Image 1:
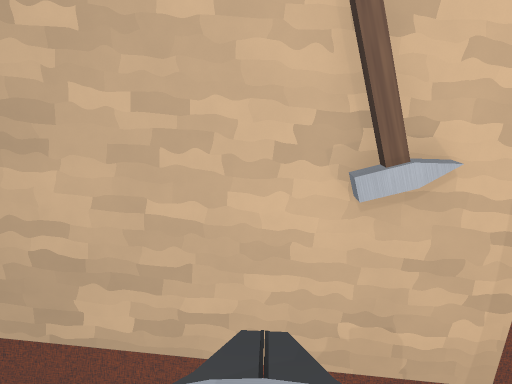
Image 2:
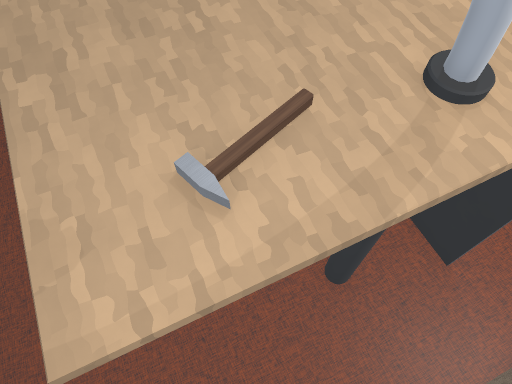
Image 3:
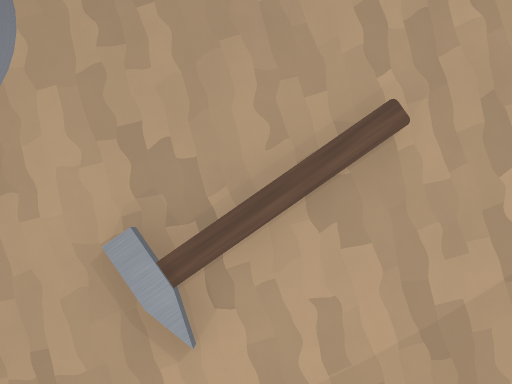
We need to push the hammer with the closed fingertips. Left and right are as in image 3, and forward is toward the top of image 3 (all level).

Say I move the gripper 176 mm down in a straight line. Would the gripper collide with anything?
No
